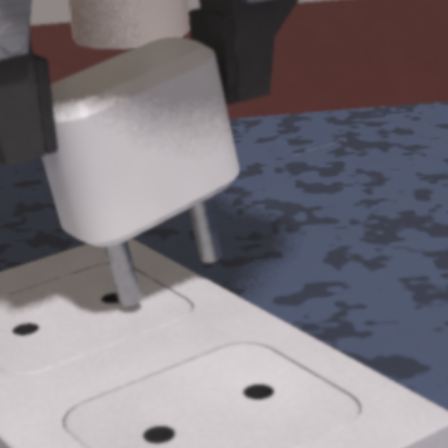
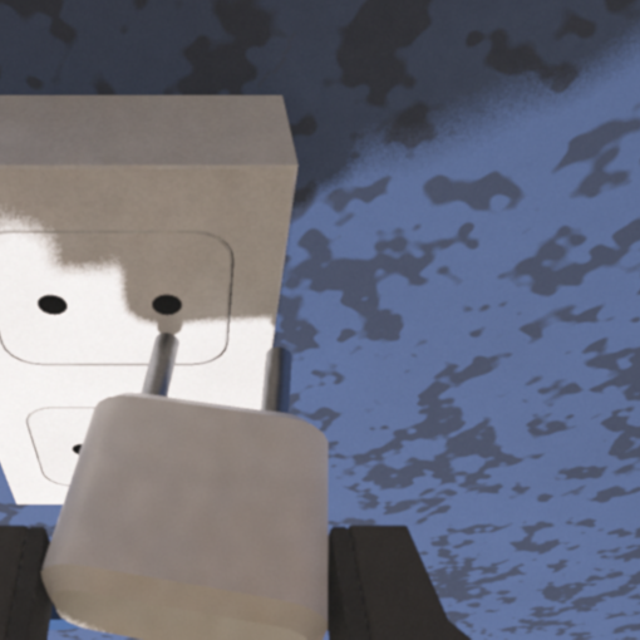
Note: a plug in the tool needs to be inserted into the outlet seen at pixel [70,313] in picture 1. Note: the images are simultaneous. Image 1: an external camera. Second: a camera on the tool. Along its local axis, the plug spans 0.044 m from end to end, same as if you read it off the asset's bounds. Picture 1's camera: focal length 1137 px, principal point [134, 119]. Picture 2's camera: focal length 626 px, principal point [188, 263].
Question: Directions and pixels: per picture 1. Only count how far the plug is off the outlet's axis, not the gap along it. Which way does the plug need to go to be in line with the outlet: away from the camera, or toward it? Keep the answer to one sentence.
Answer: It needs to go toward the camera.
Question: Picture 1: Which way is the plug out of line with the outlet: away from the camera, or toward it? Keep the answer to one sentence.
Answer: It is out of line away from the camera.
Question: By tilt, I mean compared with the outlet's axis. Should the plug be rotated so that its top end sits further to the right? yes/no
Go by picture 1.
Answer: yes
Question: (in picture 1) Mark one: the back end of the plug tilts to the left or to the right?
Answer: left
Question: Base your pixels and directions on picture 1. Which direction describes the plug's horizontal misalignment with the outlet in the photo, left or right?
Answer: Right
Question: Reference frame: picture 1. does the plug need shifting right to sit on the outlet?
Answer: no
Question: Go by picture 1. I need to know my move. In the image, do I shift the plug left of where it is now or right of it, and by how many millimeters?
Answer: Left of it, 19.9 mm
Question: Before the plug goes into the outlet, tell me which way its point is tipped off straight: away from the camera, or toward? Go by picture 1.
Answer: Away
